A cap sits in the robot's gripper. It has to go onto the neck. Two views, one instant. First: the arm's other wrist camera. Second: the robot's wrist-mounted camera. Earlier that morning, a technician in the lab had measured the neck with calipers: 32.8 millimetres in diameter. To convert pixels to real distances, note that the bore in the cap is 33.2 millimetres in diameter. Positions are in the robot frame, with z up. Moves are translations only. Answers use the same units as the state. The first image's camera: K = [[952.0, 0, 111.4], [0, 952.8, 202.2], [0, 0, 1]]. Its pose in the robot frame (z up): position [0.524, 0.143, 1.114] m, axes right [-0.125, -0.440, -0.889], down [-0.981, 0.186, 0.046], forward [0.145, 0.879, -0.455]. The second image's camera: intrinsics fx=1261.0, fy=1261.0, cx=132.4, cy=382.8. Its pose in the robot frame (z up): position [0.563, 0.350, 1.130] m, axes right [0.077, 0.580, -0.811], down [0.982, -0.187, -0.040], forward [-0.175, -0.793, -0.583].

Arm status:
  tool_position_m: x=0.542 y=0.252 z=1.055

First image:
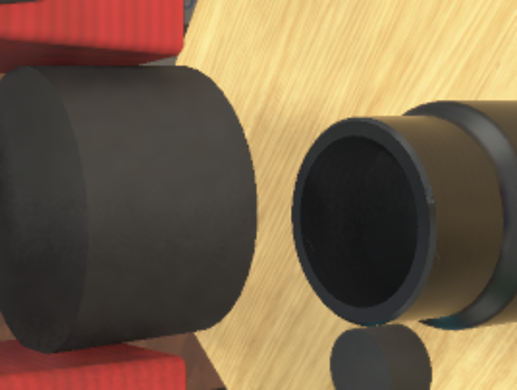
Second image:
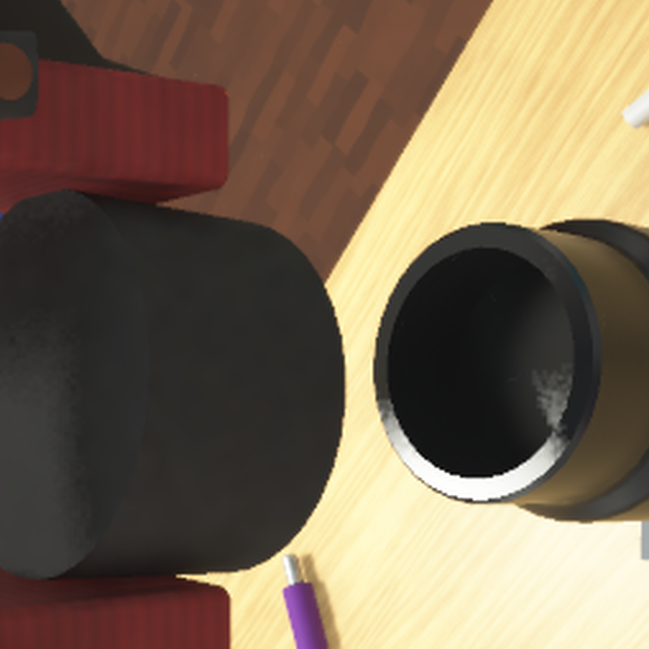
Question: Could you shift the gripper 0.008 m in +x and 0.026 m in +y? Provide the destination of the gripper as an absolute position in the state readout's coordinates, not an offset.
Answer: x=0.550 y=0.278 z=1.055
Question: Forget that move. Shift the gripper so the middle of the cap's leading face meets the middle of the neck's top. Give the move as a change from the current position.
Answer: x=-0.004 y=0.005 z=-0.034
